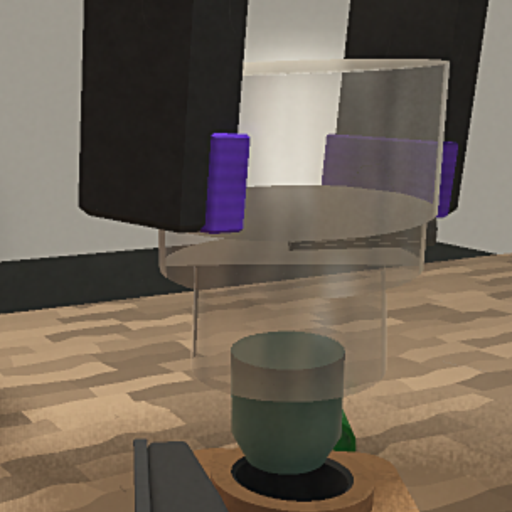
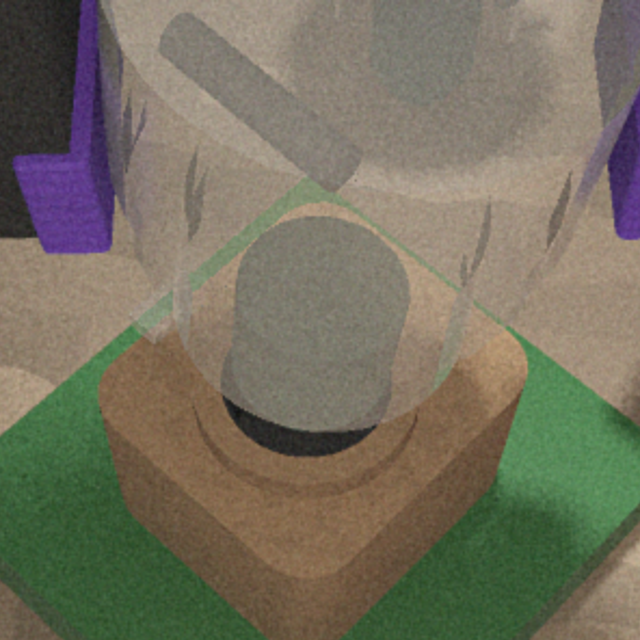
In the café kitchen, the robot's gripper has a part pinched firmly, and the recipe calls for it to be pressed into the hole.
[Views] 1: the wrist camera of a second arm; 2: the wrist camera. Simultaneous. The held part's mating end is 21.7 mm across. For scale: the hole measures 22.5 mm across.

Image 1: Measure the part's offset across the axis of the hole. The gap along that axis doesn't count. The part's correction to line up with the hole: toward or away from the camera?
Toward
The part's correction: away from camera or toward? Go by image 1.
Toward the camera.
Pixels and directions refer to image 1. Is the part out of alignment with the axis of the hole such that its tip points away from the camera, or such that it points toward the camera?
away
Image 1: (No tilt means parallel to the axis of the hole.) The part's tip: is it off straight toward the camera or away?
Away, by 3.5°.
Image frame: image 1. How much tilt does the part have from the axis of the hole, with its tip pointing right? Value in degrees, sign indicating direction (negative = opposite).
2.7
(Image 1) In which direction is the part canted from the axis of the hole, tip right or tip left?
right
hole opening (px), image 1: [291, 474]
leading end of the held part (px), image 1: [285, 455]
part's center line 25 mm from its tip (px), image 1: [287, 338]
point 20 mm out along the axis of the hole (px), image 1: [298, 380]
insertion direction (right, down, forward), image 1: [-0.02, 0.95, 0.32]
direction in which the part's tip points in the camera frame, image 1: [0.04, 0.93, 0.37]
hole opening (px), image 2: [306, 381]
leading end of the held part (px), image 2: [306, 380]
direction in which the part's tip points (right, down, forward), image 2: [-0.09, 0.40, 0.91]
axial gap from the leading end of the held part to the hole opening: 3.4 mm
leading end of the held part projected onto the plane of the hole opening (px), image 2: [306, 393]
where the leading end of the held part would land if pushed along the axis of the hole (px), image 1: [284, 470]
